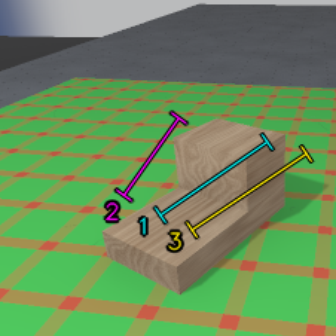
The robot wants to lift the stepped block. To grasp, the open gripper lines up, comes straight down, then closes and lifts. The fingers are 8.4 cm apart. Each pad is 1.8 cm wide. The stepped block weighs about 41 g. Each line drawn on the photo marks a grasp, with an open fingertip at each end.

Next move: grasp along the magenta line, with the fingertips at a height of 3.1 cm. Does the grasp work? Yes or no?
No
